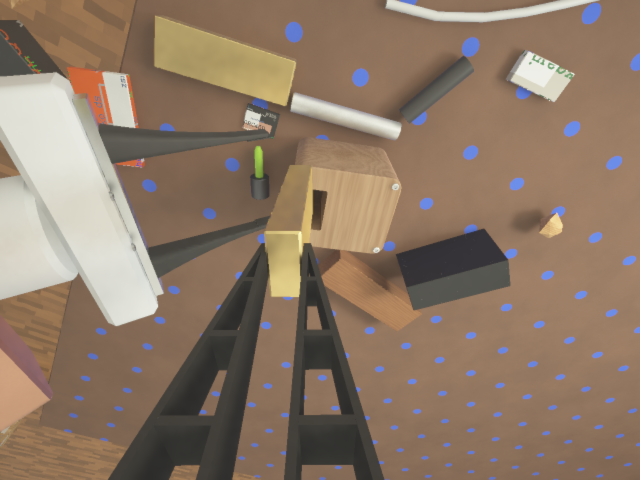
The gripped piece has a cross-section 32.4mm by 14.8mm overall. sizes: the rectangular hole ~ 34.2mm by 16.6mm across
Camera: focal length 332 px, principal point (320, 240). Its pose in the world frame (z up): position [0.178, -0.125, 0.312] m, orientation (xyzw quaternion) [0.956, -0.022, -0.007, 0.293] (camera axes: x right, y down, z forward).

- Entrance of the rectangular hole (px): (313, 210)
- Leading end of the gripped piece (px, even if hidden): (301, 188)
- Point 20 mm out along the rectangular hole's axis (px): (312, 224)
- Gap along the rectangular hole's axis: 13 mm
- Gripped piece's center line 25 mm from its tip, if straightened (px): (299, 205)
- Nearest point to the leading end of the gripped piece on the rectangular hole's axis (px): (313, 219)
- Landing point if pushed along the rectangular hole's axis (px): (302, 180)
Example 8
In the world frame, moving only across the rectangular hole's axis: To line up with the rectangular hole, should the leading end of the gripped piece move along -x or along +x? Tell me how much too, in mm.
6 mm +x
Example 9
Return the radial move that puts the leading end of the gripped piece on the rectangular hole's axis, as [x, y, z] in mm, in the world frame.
[6.5, -24.6, 0.0]
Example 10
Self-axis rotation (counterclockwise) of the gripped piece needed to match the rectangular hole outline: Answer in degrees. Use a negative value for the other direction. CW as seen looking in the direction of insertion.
-9
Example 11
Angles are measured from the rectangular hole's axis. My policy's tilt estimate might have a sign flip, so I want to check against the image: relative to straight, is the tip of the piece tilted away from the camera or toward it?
The tip is tilted away from the camera.
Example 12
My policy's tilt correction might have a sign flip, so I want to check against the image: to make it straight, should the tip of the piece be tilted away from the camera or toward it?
The tip should be tilted toward the camera.
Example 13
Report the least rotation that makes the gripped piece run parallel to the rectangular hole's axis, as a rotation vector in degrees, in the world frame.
[6, 1, 0]
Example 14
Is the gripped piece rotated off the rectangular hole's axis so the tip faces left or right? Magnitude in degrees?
2° right
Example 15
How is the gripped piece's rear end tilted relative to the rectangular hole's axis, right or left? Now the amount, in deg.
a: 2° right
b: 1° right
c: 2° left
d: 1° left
c
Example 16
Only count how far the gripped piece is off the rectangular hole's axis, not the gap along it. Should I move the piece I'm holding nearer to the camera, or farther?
I should move it farther.
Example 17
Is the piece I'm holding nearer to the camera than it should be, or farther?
It's nearer than it should be.
